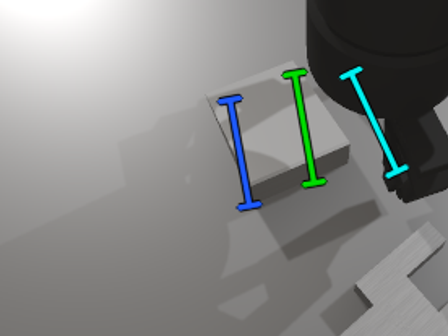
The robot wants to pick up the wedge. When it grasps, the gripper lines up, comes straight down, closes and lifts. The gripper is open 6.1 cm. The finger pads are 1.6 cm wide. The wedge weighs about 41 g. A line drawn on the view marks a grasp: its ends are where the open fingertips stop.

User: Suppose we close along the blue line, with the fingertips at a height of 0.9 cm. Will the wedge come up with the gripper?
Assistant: No
